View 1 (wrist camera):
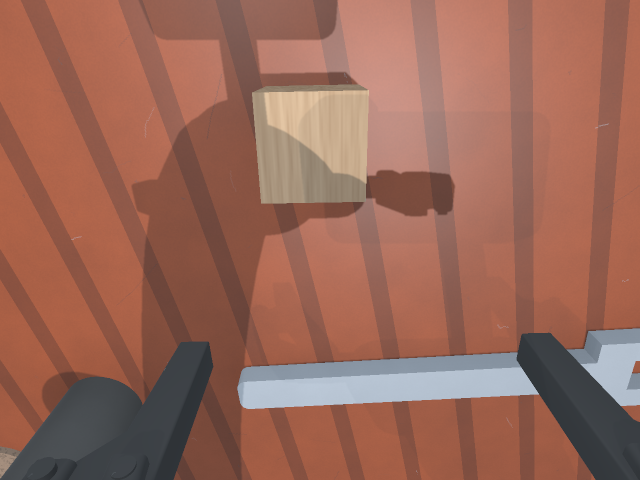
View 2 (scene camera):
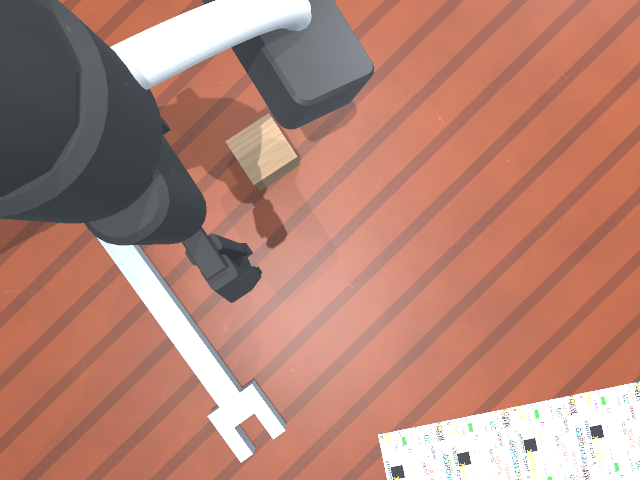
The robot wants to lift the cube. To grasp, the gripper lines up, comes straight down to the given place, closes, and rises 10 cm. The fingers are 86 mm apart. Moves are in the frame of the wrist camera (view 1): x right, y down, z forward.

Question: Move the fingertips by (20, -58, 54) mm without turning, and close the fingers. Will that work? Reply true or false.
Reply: false

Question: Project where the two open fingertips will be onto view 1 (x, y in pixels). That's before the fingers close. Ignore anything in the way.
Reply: (293, 178) and (501, 171)

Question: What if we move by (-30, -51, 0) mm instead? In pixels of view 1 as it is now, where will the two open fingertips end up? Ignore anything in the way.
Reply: (105, 173) and (412, 164)

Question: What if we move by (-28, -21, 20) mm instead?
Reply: (143, 273) and (403, 266)

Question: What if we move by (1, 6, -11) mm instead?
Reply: (204, 390) and (546, 382)
